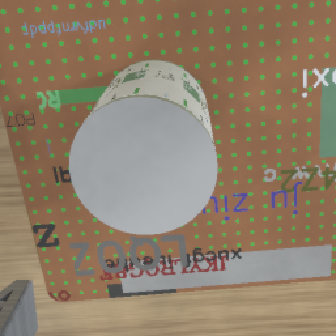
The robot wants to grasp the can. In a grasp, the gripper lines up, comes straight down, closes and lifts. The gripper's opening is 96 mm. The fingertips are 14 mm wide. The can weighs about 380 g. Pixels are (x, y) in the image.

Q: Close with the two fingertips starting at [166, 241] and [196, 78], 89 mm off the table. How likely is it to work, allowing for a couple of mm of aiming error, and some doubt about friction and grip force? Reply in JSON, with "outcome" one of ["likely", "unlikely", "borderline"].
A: {"outcome": "borderline"}
